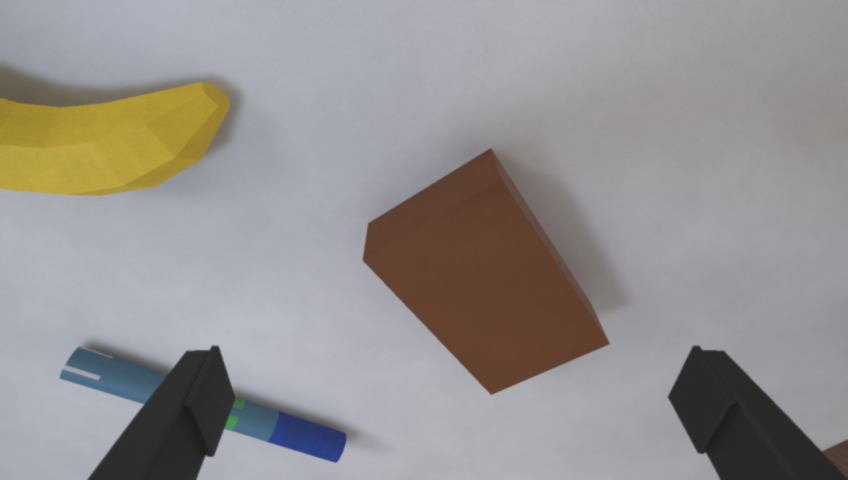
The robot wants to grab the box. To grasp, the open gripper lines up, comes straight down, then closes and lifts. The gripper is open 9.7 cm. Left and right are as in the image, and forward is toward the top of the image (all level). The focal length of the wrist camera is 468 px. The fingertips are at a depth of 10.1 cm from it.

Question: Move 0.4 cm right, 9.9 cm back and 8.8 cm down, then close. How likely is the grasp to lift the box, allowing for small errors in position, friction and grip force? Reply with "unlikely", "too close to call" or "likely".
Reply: unlikely

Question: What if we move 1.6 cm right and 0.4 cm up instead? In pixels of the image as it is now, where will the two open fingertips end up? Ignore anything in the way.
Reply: [301, 385] and [762, 384]

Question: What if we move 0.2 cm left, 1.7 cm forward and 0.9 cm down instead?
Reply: [214, 282] and [676, 284]

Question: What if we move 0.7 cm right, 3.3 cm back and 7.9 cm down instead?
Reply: [333, 268] and [578, 269]
